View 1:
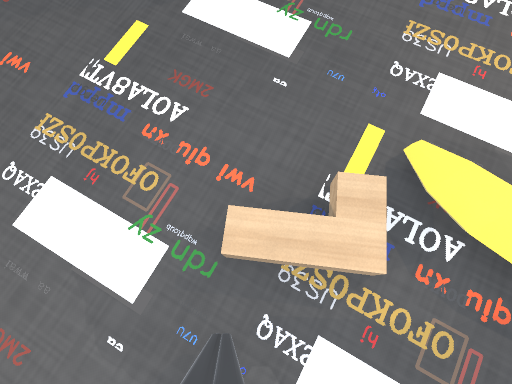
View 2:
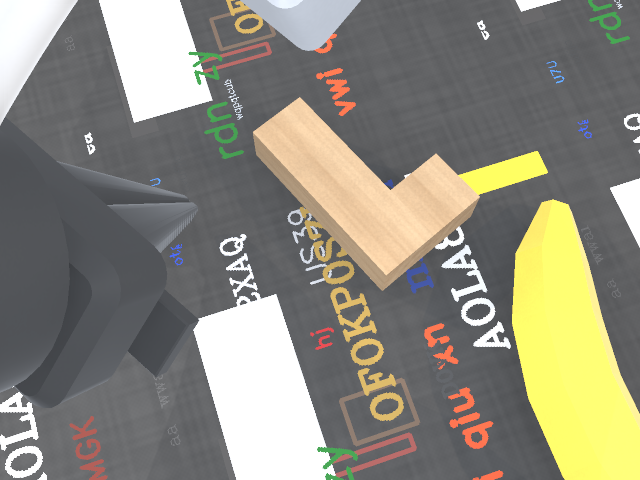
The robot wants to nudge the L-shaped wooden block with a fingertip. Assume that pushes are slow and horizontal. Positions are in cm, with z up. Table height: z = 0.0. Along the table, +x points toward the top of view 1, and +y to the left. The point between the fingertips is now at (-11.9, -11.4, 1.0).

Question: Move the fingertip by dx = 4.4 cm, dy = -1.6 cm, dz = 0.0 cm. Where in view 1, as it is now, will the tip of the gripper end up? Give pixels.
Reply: (258, 236)

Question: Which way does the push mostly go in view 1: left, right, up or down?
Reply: up

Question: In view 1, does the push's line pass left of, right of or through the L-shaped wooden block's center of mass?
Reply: Left of it

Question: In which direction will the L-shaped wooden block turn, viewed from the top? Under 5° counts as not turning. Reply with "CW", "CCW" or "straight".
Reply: CW
